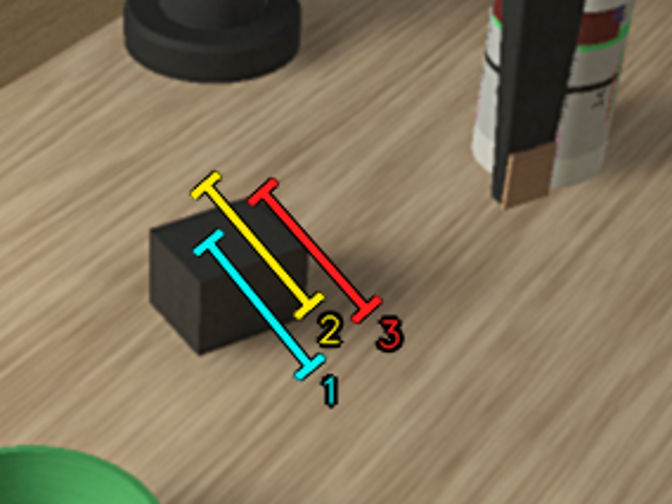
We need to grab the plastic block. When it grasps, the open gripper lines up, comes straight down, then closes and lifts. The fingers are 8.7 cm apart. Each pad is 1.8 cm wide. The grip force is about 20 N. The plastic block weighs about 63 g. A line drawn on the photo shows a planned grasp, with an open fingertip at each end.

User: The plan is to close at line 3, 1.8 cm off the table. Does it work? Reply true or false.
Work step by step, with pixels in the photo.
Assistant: Open fingertips: (262, 192) and (366, 309)
Way in: clear.
Between the pads: nothing. They close 0.3 cm to the side of it.
Answer: false
